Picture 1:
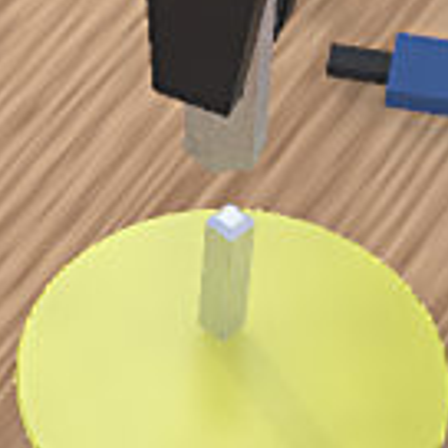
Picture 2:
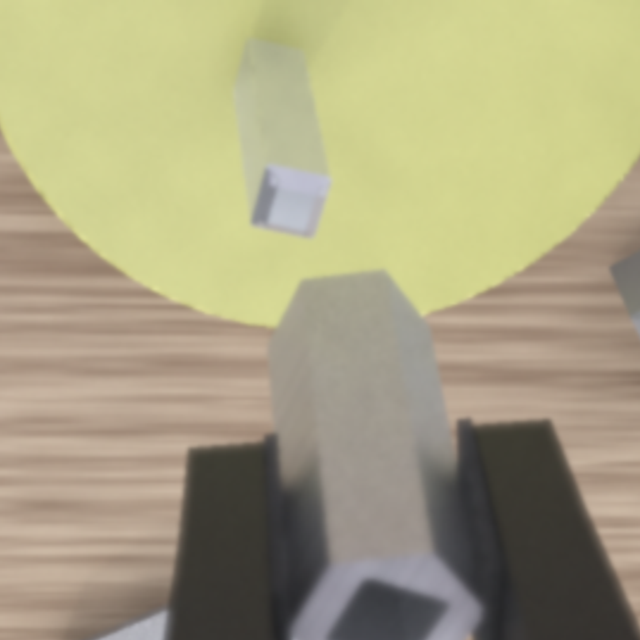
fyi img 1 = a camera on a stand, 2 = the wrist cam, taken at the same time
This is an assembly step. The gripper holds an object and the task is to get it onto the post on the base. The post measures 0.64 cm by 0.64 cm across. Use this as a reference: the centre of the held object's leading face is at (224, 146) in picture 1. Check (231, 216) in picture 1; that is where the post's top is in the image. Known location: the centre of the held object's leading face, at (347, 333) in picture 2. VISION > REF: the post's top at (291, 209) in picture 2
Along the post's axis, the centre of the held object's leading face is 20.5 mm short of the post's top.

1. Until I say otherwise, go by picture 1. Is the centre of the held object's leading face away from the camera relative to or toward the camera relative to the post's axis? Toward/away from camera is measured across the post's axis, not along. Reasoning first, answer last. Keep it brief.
Picture 1: leading end at (224, 146), post at (231, 216)
Picture 2: leading end at (347, 333), post at (291, 209)
Let g be the gap along the axis, d the offset away from picture 1's camera, and s the offset to the right in picture 1
s ≈ -2.0 mm
In picture 1 it looks 11.3 mm out along the axis: 0.64 g + 0.77 d = 11.3
In picture 2 it looks 2.9 mm across the axis (right is positive): -0.97 d - 0.24 s = 2.9
Solving: g = 20.7 mm, d = -2.5 mm
So: toward
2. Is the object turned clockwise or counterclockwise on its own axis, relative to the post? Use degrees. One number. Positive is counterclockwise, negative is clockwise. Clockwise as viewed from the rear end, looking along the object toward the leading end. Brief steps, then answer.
Across its leading end, its midline runs from (196, 162) to (253, 131)
Matched to the post, that would run from (200, 165) to (249, 128)
So it's rolled about 9° clockwise
So: -9
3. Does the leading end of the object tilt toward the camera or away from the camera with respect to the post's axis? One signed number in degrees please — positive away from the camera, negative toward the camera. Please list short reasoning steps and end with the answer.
If it were straight, the object would be seen about 42° from end-on
It's seen about 44° from end-on
Its rear end leans 44 - 42 = 2° away from the camera, so its leading end points toward the camera
So: -2
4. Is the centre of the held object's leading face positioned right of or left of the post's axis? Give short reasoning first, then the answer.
Leading end at (224, 146), post at (231, 216)
Gap along the axis ≈ 20.5 mm
Pushed straight on, it lands at (218, 226)
Its miss has a component of 11.8 px left
Scale that way ≈ 5.91 px/mm
Offset = 11.8 / 5.91 = 2.0 mm
So: left
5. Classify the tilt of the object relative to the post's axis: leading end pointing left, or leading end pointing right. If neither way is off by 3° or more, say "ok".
ok
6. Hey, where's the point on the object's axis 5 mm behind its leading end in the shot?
(225, 125)
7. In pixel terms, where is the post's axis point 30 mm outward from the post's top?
(241, 97)
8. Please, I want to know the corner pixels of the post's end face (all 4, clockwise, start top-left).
(209, 216), (230, 200), (252, 216), (232, 233)
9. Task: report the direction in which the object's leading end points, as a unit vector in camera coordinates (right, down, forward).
[0.04, 0.65, 0.76]
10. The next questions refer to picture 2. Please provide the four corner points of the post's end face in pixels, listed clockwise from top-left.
(271, 177), (326, 189), (310, 239), (257, 228)
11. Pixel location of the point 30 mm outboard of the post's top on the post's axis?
(322, 389)
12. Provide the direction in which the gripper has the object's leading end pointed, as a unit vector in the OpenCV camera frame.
[-0.03, -0.73, 0.68]
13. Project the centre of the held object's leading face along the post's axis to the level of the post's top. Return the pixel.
(324, 216)
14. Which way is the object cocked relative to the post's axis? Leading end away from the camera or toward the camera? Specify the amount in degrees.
toward, 2°
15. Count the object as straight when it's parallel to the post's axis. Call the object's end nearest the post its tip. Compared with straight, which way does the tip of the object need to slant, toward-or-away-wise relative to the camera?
Away from the camera
